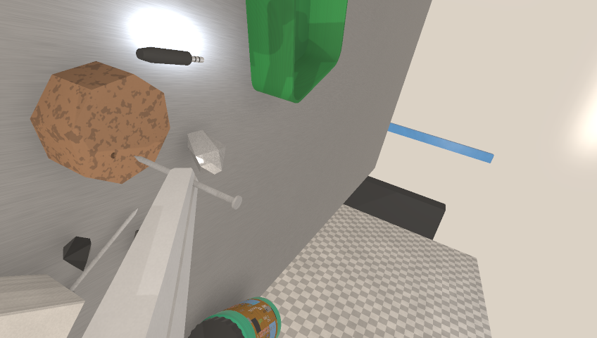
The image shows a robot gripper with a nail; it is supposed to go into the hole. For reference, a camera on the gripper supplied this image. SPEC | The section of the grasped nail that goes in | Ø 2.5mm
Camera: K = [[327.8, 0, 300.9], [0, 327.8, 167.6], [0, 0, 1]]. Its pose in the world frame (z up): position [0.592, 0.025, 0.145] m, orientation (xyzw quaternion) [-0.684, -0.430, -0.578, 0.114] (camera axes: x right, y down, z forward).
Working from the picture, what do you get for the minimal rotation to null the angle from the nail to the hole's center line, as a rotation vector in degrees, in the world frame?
[0, 0, 0]
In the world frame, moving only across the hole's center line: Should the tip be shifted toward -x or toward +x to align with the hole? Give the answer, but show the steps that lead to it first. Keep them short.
Move toward the bottom of the picture ≈ 3.3 mm, along [0.53, -0.85, 0.00]
Move away from the viewer ≈ 1.4 mm, along [0.85, 0.53, 0.00]
x: 3.3 × 0.53 + 1.4 × 0.85 = 2.9 mm
Answer: +x
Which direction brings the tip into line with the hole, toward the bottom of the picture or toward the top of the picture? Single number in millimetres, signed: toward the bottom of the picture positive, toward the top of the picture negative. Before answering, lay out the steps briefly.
Tip at (134, 156), hole at (113, 155)
Gap along the axis ≈ 11.6 mm
Pushed straight in, it lands at (115, 147)
Its miss has a component of 7.6 px toward the top of the picture
Scale that way ≈ 2.29 px/mm
Offset = 7.6 / 2.29 = 3.3 mm
Answer: 3.3
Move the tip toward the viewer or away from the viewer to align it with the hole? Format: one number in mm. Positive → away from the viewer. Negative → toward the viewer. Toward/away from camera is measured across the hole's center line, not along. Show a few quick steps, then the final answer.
Tip at (134, 156), hole at (113, 155)
Gap along the axis ≈ 11.6 mm
Pushed straight in, it lands at (115, 147)
Its miss has a component of 2.5 px toward the viewer
Scale that way ≈ 1.82 px/mm
Offset = 2.5 / 1.82 = 1.4 mm
Answer: 1.4
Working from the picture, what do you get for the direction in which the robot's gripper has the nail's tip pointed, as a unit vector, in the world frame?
[0.00, 0.00, -1.00]
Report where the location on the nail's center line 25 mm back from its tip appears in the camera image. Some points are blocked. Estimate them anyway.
(178, 176)
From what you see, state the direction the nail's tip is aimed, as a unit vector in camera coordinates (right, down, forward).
[-0.89, -0.34, 0.31]
